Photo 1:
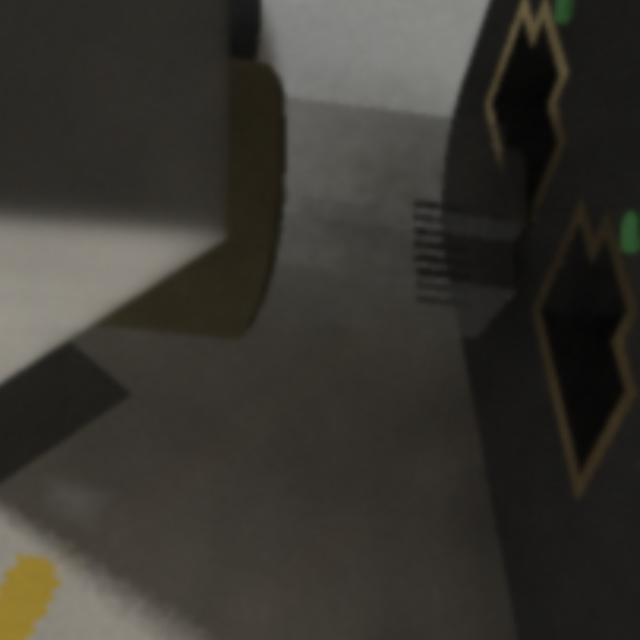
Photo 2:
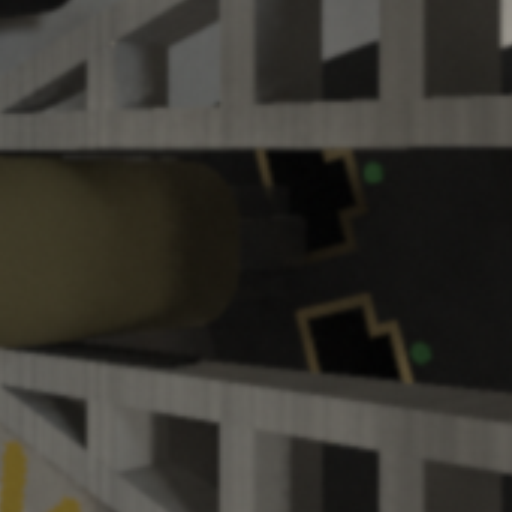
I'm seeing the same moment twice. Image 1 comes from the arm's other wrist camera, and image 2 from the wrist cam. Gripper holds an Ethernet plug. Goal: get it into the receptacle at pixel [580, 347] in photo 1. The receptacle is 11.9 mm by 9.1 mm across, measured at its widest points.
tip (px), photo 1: (494, 232)
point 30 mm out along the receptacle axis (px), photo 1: (15, 306)
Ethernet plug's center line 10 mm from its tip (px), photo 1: (338, 213)
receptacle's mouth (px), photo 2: (348, 368)
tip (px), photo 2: (261, 239)
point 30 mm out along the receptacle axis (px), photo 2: (163, 400)
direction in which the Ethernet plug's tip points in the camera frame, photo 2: [0.69, 0.01, 0.72]
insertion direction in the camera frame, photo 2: [0.73, 0.00, 0.68]
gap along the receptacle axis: 0.5 mm
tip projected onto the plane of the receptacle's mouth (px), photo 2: (263, 239)
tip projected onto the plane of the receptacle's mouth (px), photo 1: (501, 232)
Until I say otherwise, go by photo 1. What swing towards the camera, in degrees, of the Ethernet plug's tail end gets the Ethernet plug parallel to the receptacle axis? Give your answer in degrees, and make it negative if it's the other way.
-2
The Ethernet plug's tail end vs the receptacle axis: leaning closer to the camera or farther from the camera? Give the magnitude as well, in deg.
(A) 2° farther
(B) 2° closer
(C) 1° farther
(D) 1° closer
B
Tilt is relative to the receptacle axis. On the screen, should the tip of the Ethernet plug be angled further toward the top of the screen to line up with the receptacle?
Yes
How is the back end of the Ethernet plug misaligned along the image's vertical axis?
Tilted up
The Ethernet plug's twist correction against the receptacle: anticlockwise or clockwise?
The twist correction is anticlockwise.
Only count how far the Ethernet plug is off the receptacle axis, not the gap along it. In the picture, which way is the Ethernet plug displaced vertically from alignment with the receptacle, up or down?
Up
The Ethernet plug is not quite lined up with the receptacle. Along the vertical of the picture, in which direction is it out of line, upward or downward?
Upward
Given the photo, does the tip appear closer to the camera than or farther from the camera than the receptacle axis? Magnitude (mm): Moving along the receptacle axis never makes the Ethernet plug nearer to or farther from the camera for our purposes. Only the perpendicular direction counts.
15.2 mm farther
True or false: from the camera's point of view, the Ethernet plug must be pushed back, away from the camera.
False
